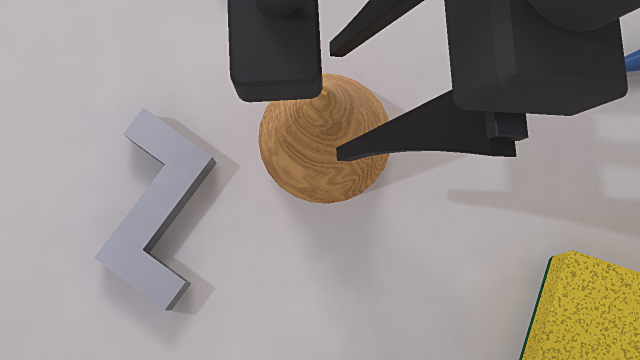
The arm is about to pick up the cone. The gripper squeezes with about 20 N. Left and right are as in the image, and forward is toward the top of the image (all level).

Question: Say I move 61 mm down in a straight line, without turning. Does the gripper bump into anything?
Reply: Yes.
